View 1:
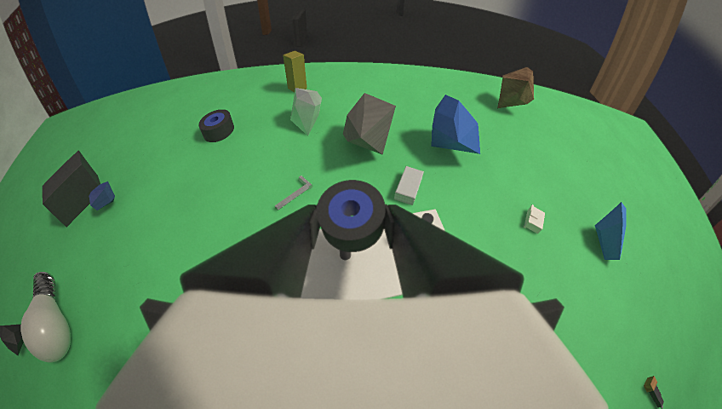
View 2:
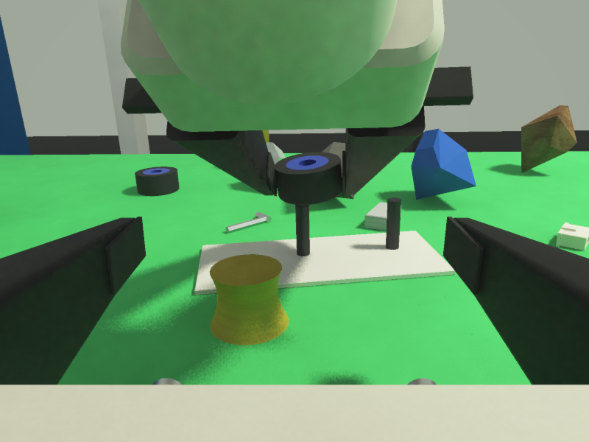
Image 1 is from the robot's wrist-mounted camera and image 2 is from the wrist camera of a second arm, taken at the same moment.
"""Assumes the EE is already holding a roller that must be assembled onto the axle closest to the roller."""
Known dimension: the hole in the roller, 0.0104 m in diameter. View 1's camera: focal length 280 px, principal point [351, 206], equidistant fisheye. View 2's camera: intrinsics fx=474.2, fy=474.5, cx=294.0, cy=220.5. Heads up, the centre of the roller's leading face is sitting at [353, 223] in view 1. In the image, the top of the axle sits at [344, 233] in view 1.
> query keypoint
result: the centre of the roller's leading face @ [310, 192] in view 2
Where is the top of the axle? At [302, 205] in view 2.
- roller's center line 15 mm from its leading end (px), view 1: [351, 211]
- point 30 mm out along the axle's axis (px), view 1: [344, 204]
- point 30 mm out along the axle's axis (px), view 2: [301, 154]
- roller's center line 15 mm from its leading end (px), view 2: [307, 168]
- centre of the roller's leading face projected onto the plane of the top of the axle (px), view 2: [310, 204]
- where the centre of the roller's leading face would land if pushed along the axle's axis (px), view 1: [352, 229]

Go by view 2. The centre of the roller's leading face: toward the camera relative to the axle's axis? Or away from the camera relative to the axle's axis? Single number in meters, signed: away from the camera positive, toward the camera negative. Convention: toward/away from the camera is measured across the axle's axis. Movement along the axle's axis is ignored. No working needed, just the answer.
0.0022

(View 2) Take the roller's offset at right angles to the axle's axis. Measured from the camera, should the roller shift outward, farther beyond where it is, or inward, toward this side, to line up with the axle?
Inward

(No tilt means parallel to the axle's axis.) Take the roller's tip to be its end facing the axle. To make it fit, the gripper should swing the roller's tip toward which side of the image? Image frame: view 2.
Left

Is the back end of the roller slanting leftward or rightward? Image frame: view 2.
It slants leftward.

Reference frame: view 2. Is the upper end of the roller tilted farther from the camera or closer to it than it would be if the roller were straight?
closer

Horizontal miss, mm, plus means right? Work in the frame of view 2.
5.1 mm

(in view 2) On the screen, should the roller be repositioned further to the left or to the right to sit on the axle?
It should be repositioned further to the left.

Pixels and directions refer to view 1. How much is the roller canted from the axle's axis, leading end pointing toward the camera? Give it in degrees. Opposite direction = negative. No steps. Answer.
-6

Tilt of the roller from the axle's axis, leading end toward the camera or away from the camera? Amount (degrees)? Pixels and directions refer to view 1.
away, 6 degrees

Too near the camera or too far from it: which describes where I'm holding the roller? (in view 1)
Too far from it.

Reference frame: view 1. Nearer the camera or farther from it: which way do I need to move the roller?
Nearer the camera.
